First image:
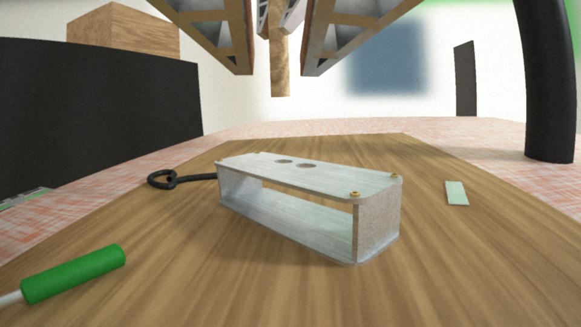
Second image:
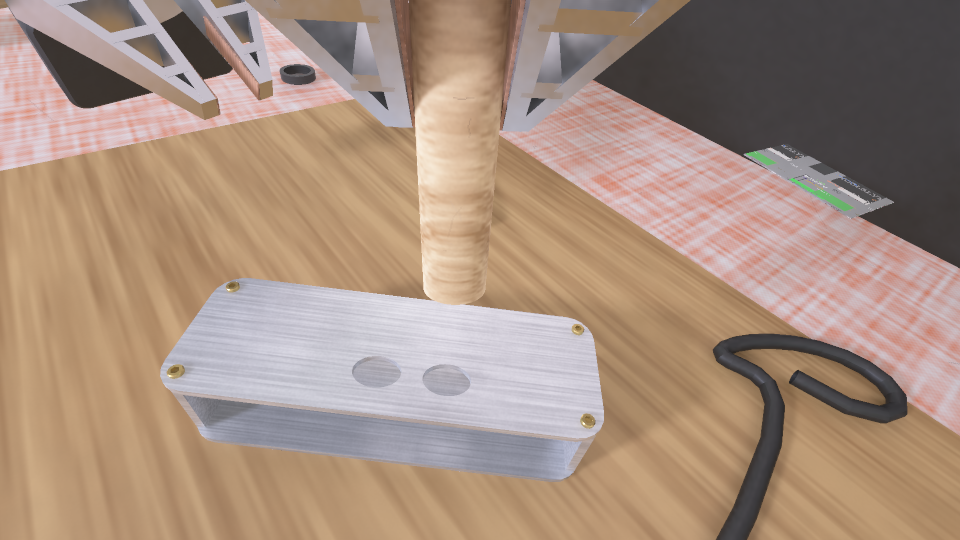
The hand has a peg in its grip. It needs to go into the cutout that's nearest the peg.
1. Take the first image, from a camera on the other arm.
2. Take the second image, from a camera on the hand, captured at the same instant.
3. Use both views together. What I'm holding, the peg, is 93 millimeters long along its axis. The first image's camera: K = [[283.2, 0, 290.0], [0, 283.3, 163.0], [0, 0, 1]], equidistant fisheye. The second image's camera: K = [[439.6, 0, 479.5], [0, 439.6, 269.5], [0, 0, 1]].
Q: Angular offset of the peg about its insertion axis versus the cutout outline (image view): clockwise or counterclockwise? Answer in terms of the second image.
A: counterclockwise

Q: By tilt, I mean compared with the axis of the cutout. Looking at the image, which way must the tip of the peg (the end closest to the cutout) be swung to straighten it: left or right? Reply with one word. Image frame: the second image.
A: left

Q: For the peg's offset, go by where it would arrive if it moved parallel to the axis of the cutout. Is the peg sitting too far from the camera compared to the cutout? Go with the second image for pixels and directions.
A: No

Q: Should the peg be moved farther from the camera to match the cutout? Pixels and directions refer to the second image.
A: Yes

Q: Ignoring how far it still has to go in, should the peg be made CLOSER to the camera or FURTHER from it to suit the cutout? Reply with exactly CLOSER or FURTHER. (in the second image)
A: FURTHER
